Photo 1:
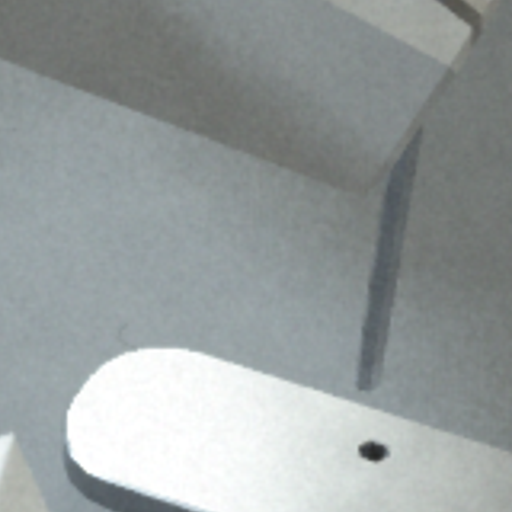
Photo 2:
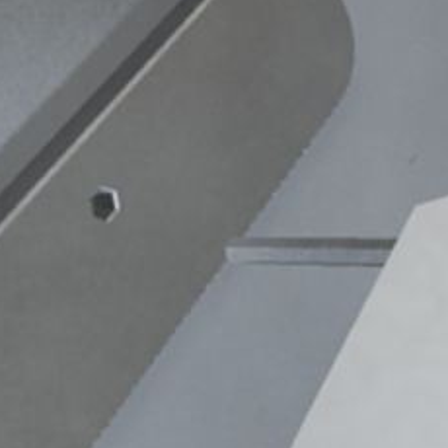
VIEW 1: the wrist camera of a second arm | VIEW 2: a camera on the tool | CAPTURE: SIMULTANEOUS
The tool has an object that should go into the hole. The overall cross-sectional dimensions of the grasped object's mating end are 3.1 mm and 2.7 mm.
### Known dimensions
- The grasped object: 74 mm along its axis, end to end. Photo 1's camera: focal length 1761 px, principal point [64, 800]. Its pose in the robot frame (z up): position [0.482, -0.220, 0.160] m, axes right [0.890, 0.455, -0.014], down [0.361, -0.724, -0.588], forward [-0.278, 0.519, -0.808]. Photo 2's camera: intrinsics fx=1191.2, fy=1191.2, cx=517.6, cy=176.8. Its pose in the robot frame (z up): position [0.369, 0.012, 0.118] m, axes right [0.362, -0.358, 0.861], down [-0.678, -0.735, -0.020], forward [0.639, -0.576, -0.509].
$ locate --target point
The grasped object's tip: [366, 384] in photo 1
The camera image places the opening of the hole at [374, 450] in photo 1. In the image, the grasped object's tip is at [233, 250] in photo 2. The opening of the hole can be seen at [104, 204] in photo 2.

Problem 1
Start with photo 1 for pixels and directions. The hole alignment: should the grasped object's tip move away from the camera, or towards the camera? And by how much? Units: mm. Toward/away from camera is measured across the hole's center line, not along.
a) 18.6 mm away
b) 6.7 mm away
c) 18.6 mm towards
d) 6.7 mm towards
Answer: b

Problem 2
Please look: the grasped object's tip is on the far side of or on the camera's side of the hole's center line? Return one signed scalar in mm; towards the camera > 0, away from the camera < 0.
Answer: 6.7

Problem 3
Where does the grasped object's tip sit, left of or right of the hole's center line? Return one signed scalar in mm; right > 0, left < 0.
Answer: -2.2
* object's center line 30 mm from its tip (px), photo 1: [402, 159]
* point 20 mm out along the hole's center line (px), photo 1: [396, 323]
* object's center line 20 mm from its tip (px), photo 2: [373, 252]
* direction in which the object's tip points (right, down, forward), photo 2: [-0.86, 0.02, 0.51]
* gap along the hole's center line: 16.0 mm
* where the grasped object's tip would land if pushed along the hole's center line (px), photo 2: [135, 248]
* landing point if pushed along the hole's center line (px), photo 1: [350, 484]
